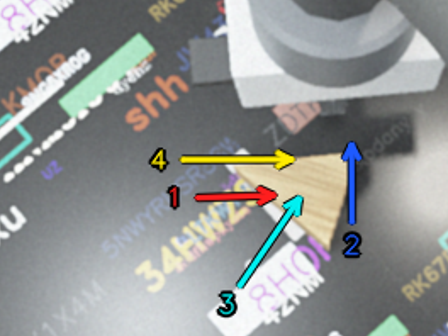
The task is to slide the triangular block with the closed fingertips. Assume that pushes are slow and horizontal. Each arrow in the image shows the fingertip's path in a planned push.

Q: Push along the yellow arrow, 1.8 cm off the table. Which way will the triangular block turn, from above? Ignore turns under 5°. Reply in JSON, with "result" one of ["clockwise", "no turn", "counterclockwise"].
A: {"result": "no turn"}
